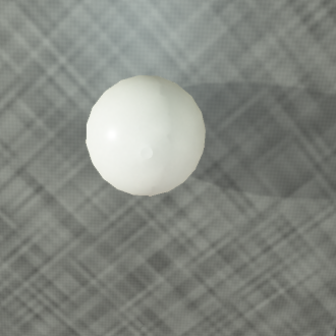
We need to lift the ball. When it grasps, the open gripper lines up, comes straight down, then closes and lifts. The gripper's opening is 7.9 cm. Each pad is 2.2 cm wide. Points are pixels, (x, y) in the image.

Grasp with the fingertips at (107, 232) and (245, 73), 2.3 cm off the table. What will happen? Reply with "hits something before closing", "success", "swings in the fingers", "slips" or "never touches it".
success
